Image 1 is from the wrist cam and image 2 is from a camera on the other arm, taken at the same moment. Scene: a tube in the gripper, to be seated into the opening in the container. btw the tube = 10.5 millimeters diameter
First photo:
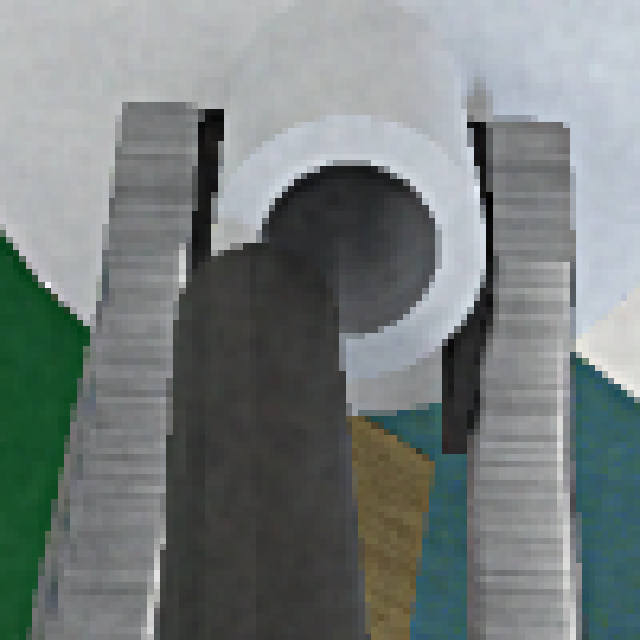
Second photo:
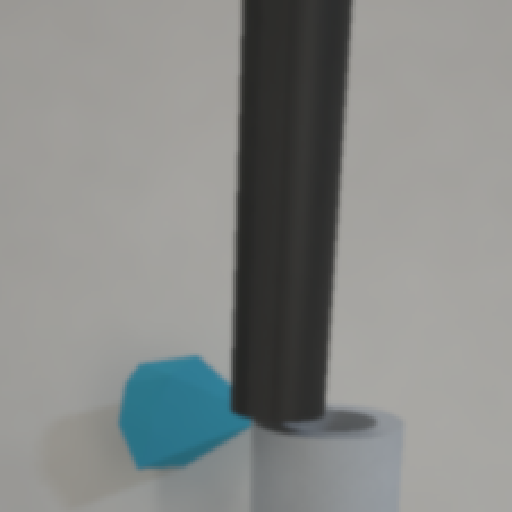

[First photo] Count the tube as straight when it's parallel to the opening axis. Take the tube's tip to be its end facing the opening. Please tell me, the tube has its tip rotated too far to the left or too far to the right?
Too far to the left.
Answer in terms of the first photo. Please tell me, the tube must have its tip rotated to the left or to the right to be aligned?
To the right.
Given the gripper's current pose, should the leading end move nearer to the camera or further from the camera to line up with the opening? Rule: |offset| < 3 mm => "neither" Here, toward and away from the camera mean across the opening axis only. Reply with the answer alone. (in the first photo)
nearer
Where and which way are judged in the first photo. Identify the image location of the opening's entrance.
(348, 250)
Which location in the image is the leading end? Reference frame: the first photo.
(256, 321)
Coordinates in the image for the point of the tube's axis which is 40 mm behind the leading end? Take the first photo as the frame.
(262, 607)
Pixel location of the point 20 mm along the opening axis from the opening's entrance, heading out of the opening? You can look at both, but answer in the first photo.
(352, 365)
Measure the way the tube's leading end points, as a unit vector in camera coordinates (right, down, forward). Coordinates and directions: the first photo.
[-0.01, -0.47, 0.88]
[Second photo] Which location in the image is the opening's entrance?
(327, 419)
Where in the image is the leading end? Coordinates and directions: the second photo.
(277, 411)
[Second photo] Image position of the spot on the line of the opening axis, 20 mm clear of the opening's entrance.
(334, 236)
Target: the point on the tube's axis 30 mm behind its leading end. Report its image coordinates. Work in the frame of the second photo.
(292, 109)
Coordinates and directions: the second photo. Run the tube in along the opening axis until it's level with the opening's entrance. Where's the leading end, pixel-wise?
(277, 427)
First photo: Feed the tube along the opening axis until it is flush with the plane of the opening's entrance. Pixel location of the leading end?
(257, 311)
